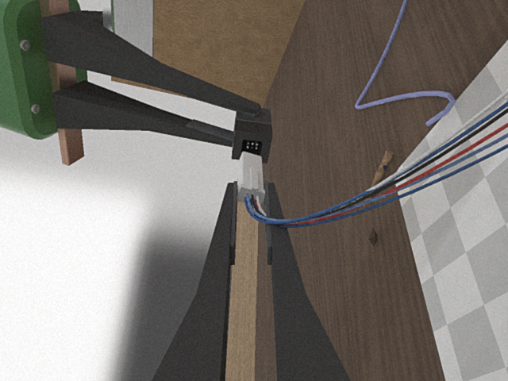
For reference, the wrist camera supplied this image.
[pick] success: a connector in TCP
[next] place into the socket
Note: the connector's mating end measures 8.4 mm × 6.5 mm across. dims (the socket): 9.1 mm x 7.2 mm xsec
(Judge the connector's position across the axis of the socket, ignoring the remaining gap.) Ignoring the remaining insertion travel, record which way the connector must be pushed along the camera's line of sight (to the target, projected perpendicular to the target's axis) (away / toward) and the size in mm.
Away, 2.9 mm

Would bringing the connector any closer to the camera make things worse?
Yes

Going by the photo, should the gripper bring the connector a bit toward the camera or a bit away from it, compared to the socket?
A bit away from the camera, 2.9 mm.

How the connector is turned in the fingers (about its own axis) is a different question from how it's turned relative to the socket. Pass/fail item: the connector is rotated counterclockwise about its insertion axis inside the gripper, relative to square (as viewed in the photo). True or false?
False

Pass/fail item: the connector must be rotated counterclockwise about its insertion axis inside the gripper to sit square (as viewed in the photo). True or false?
True

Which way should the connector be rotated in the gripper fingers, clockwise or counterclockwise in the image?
Counterclockwise

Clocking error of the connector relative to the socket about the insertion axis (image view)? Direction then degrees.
CW 12 deg

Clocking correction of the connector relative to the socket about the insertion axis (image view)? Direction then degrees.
CCW 12 deg

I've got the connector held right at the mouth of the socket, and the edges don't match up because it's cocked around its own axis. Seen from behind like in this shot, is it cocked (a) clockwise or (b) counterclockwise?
a

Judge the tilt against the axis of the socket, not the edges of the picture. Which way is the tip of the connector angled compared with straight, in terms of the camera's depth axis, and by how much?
Toward the camera, 4°

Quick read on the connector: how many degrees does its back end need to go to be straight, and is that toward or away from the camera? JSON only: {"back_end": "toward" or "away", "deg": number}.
{"back_end": "toward", "deg": 4}

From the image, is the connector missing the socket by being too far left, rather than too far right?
Yes
